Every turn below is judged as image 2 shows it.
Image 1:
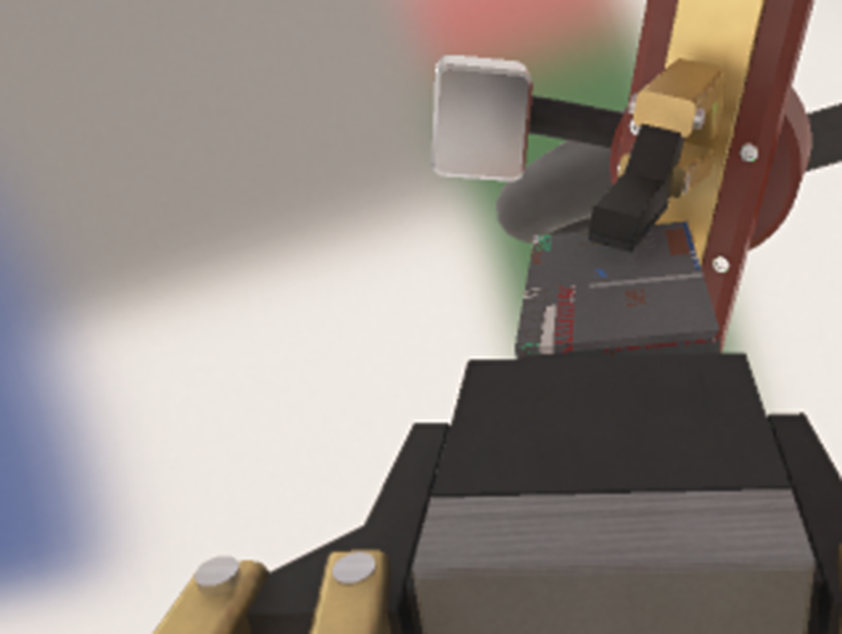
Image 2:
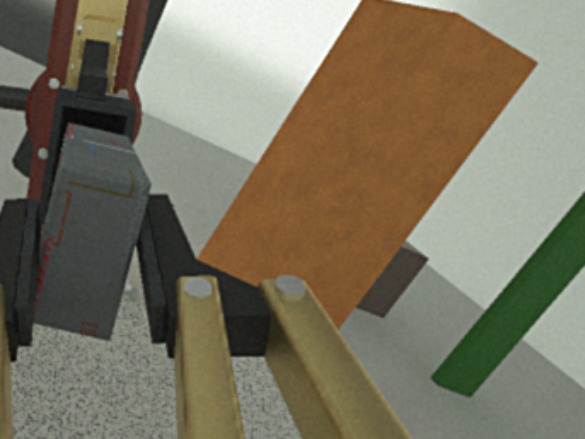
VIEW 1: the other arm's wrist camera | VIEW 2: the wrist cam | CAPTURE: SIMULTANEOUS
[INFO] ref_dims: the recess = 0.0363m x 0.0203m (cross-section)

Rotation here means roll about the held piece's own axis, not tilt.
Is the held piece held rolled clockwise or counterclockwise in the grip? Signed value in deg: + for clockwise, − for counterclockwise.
16
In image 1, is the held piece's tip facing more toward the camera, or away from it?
toward
